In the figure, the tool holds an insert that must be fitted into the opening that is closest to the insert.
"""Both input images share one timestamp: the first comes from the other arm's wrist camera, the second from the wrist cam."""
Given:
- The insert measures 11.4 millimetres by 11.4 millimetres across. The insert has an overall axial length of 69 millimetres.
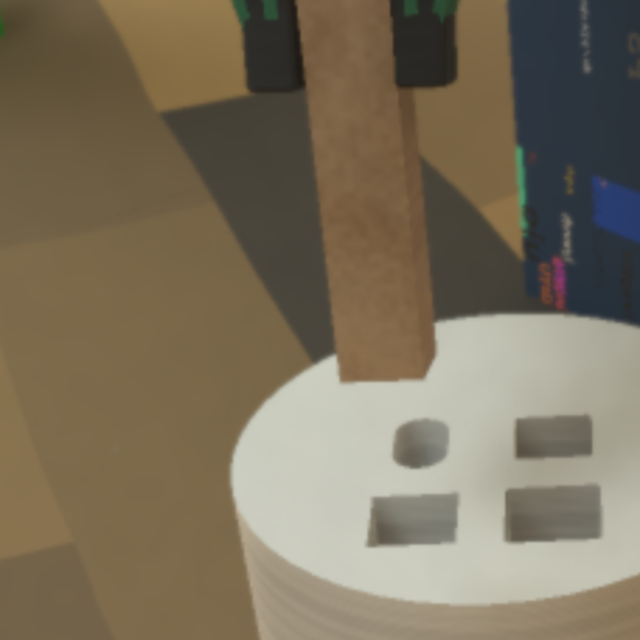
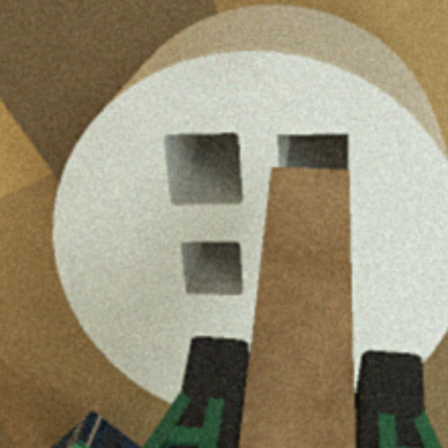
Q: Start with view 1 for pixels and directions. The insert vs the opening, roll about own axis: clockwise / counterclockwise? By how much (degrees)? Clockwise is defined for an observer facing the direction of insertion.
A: 5° clockwise
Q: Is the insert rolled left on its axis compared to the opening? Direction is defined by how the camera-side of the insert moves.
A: yes
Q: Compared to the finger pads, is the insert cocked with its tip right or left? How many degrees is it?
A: 1° right
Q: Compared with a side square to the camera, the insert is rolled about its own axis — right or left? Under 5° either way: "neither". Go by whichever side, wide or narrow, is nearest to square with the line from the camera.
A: left
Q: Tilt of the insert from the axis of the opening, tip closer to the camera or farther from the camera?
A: closer
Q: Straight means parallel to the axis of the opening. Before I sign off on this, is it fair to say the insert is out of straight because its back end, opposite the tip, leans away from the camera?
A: Yes
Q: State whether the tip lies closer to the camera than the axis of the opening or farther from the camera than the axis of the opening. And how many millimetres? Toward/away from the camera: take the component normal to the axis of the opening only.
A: 5 mm closer
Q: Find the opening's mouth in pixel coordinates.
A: (413, 519)
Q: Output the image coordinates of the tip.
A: (389, 367)
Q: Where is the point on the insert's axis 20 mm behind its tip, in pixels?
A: (374, 219)
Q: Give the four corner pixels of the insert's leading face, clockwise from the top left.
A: (355, 356), (436, 353), (424, 380), (339, 382)
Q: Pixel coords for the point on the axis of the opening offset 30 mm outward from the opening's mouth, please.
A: (392, 337)
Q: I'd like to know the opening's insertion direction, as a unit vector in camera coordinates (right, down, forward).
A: [0.08, 0.77, 0.64]
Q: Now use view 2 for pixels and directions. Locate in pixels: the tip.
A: (307, 201)
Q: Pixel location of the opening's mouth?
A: (313, 168)
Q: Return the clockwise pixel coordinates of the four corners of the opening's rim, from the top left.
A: (277, 134), (349, 133), (348, 200), (279, 201)
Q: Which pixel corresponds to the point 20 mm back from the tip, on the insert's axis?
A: (303, 289)
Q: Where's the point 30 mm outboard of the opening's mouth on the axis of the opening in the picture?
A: (306, 238)
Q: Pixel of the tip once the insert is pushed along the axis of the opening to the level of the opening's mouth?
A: (314, 139)
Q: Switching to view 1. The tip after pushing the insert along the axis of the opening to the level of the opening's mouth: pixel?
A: (409, 541)
